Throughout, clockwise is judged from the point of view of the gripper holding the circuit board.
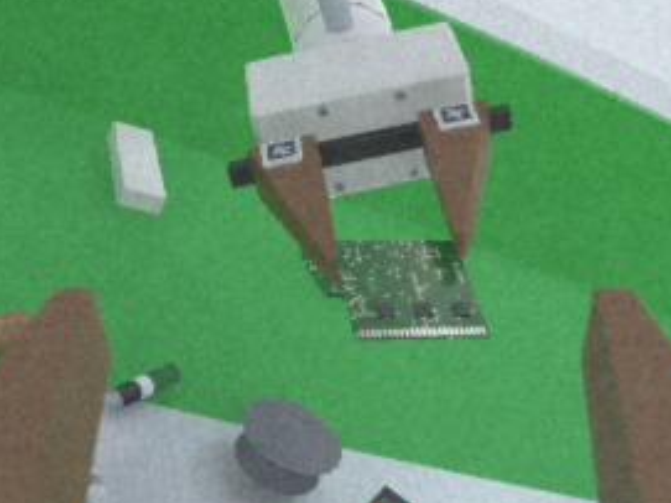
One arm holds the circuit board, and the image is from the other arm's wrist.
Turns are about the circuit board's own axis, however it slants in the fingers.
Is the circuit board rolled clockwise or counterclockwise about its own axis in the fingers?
Counterclockwise
